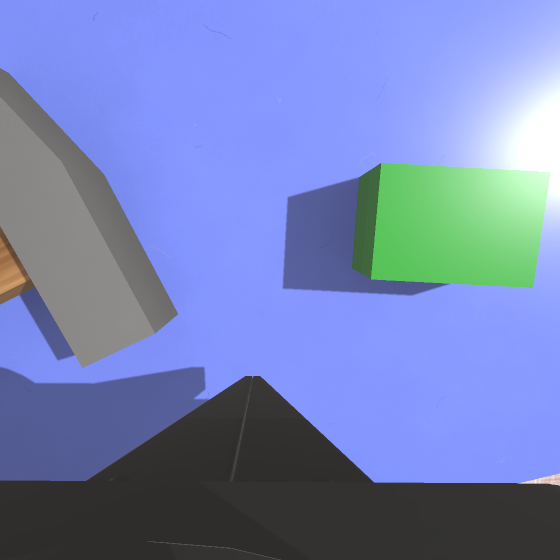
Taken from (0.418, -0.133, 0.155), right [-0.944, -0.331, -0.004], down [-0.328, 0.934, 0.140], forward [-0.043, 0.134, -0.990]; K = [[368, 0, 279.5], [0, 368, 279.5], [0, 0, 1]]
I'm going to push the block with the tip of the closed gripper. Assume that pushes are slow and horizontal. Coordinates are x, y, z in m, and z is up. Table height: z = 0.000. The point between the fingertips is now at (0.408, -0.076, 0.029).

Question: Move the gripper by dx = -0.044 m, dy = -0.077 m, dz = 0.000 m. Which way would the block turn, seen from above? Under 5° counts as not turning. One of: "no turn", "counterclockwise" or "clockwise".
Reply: clockwise

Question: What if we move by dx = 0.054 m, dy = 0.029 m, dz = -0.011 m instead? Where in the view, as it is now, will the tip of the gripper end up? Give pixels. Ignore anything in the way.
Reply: (102, 399)

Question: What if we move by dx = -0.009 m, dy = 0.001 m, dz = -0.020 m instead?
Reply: (275, 375)

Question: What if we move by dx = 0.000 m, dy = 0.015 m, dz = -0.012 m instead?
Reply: (243, 409)

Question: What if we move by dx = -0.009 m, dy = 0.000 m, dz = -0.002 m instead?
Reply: (276, 392)
